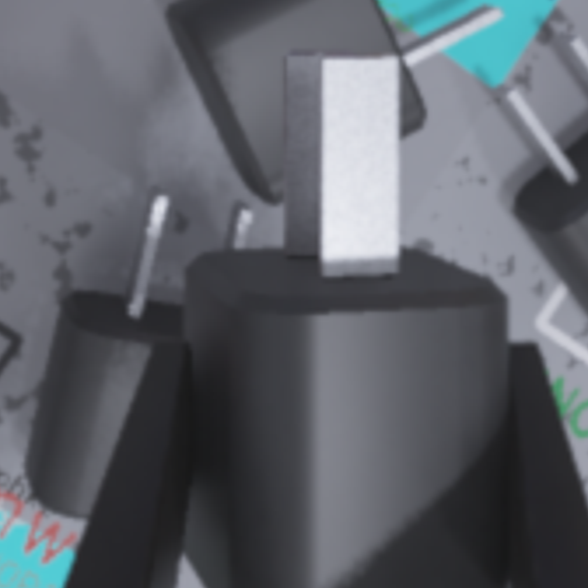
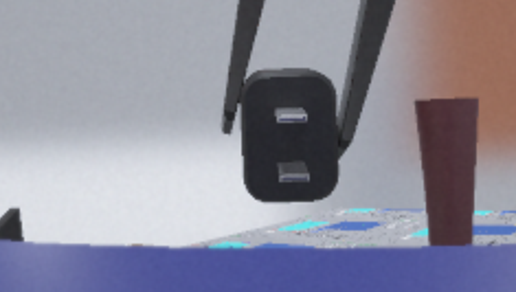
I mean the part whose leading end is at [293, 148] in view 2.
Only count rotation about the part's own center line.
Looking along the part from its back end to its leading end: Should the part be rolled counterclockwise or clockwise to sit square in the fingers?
counterclockwise
